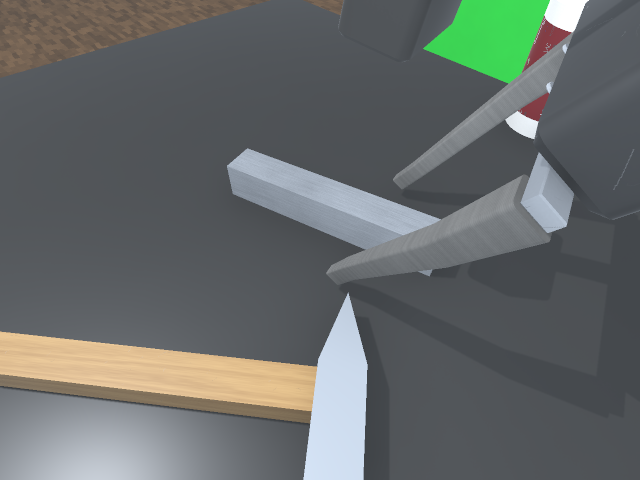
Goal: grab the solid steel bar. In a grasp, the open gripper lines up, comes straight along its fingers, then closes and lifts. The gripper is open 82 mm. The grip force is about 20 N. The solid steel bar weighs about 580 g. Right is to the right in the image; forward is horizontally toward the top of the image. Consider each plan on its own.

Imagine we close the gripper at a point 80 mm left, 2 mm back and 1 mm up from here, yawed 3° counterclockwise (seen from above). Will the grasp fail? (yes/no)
yes

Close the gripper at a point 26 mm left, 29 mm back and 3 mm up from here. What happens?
A finger hits the solid steel bar on the way in.

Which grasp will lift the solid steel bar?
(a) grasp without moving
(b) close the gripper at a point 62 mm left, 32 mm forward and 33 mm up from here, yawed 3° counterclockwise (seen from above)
(a)

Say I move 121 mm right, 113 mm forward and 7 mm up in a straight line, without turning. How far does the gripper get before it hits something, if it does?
About 31 mm

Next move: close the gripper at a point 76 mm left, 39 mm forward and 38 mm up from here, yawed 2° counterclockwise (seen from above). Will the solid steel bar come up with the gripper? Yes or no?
No

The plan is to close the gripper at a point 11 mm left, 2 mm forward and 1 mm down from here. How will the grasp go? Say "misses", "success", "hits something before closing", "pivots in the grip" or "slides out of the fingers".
success
